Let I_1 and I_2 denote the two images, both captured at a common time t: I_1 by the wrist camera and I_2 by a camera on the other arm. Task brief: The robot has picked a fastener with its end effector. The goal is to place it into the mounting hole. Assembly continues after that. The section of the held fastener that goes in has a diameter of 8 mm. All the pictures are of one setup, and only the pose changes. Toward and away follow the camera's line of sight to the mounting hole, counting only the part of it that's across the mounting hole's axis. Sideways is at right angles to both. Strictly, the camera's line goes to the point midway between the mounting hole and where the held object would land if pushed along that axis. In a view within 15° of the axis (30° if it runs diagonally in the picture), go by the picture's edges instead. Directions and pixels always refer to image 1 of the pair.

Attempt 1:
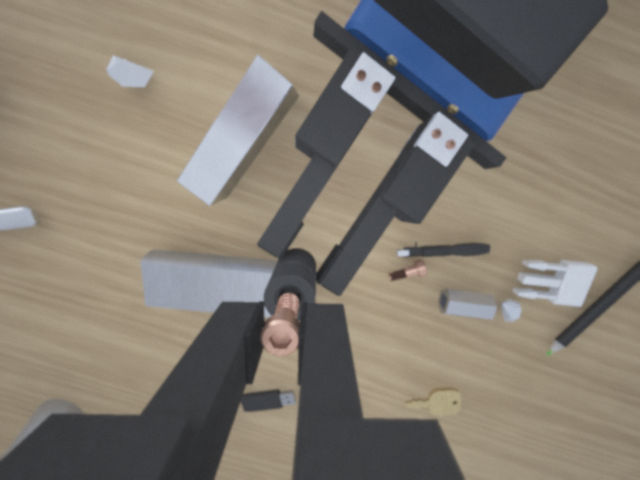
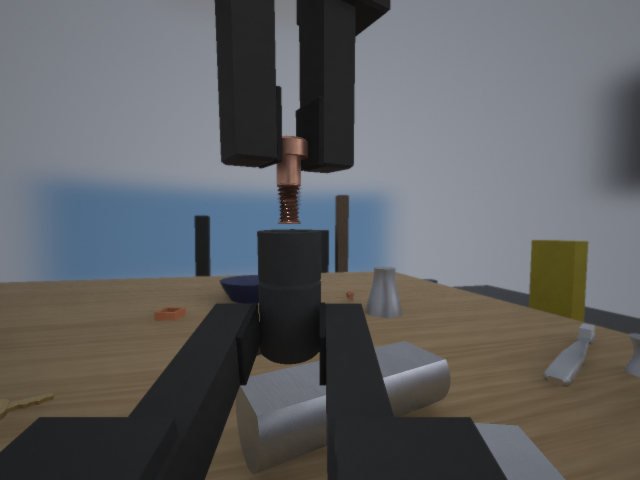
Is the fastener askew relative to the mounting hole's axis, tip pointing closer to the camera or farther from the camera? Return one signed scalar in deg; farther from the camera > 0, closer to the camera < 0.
0

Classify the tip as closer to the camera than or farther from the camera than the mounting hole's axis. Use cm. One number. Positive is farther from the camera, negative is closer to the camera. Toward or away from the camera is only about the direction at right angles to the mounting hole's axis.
0.00

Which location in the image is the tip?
[288, 301]

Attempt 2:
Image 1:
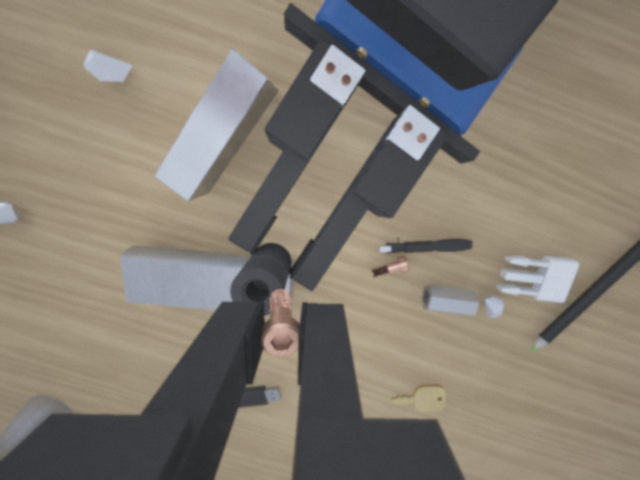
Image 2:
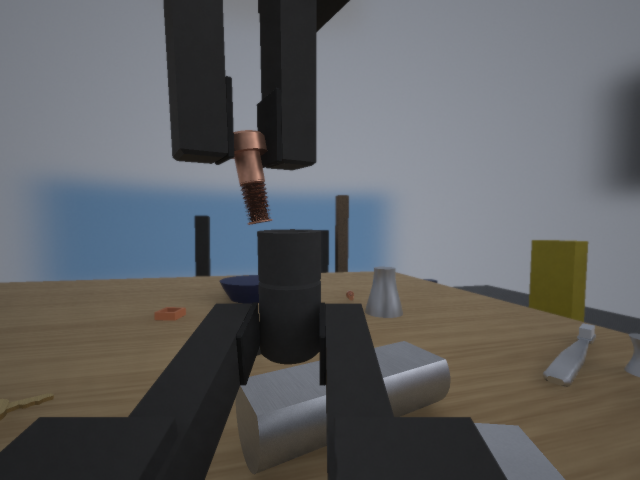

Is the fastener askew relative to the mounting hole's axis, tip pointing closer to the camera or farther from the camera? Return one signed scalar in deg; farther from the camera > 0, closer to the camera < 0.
-3

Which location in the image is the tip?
[280, 297]

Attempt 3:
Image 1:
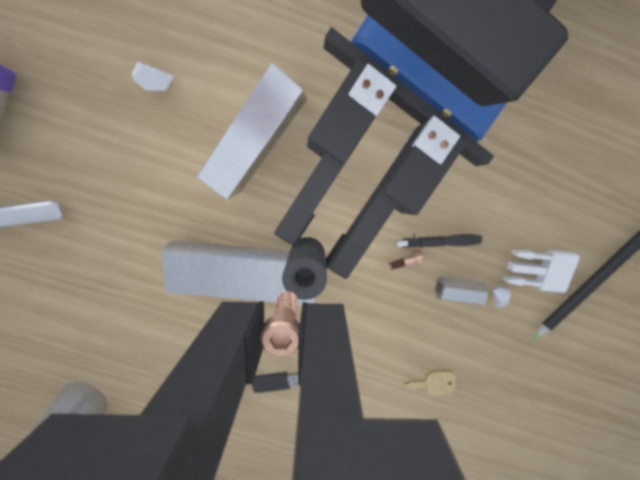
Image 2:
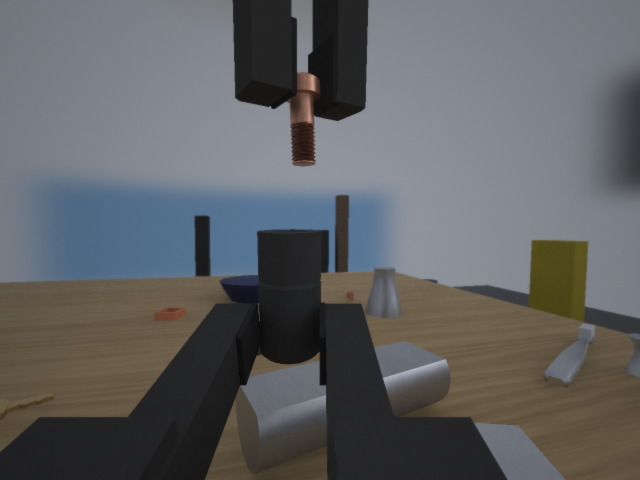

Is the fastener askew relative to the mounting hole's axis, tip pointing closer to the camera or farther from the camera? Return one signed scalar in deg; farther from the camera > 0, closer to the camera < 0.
-2

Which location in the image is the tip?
[287, 299]
